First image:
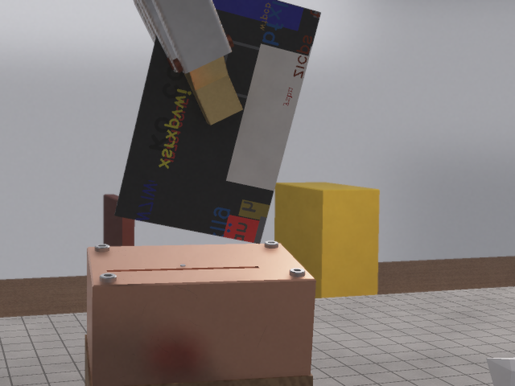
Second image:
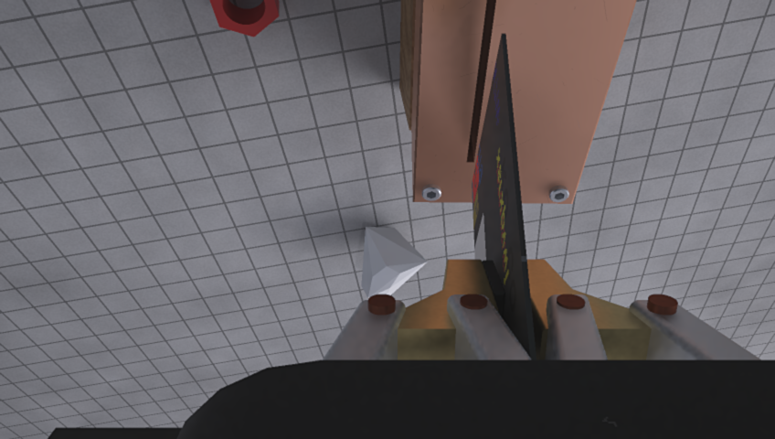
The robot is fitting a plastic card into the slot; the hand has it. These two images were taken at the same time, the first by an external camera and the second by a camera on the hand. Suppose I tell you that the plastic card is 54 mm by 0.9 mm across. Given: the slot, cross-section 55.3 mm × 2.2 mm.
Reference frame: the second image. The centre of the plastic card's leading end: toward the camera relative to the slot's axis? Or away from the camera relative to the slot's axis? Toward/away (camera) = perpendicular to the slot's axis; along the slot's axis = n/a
away
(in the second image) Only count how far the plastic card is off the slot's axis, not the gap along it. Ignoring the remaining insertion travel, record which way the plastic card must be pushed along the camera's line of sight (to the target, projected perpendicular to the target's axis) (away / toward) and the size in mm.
Toward, 1.2 mm
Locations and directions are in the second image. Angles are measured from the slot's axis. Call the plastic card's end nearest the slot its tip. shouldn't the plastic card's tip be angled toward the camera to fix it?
no
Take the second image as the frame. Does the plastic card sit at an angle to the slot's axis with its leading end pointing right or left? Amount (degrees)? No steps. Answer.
right, 4 degrees
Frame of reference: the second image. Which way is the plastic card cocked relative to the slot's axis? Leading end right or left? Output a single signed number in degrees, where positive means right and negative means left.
4
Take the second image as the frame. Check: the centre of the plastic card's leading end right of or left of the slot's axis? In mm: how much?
left, 0.2 mm
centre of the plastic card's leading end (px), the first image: (188, 230)
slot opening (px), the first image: (184, 269)
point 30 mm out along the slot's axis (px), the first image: (186, 187)
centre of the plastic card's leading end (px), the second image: (486, 119)
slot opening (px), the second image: (481, 80)
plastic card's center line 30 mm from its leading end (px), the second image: (492, 228)
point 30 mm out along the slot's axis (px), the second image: (492, 159)
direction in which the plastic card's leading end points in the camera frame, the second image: [0.03, -0.86, 0.51]
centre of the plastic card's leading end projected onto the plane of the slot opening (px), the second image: (480, 84)
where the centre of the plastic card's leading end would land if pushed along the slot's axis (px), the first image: (187, 268)
